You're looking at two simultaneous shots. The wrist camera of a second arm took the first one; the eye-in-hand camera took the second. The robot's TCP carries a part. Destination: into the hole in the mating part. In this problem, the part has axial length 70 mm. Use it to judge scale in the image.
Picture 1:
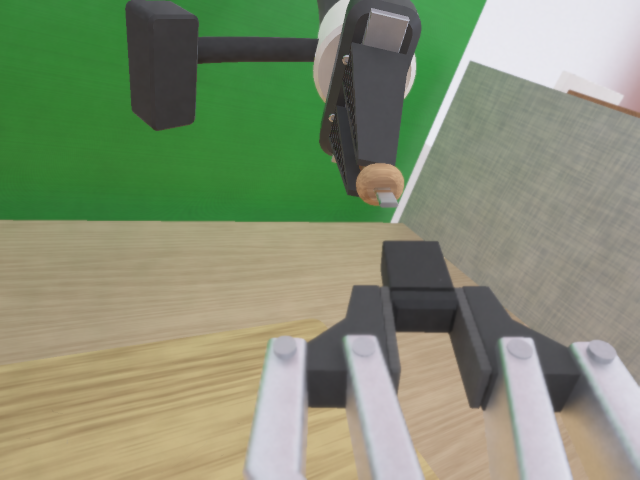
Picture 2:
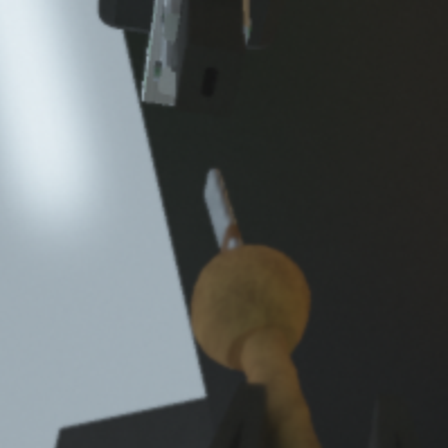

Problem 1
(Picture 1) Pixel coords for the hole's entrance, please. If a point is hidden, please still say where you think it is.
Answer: (408, 256)
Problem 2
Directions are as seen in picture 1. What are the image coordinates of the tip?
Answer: (389, 205)
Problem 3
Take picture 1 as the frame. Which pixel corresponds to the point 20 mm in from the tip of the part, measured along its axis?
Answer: (381, 187)
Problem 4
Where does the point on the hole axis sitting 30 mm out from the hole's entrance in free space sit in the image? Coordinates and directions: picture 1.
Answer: (396, 200)
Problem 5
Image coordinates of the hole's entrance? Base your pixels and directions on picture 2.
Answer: (209, 82)
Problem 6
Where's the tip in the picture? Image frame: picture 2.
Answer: (211, 182)
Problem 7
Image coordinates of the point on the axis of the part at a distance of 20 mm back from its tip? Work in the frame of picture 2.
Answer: (243, 285)
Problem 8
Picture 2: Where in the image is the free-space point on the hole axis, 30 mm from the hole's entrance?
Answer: (210, 208)
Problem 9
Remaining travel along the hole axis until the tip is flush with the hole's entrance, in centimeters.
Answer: 2.70 cm
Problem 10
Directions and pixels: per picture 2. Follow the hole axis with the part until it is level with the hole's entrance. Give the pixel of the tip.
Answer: (211, 70)
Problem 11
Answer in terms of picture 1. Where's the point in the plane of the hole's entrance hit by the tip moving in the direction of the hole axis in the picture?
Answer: (399, 255)
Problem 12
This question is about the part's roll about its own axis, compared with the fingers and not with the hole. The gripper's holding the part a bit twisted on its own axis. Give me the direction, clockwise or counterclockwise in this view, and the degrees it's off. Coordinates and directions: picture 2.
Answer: Clockwise, 13°
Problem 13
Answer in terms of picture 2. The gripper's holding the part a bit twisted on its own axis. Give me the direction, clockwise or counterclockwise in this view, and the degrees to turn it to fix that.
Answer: Counterclockwise, 13°
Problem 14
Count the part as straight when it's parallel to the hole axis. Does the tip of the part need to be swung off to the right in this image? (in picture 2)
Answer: Yes.
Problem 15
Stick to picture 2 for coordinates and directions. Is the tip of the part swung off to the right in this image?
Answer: No.
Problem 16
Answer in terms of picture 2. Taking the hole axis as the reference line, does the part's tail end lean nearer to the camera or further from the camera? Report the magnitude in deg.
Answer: 0 deg
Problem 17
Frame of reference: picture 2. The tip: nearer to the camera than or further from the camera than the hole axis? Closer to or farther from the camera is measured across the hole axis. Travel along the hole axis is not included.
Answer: Nearer
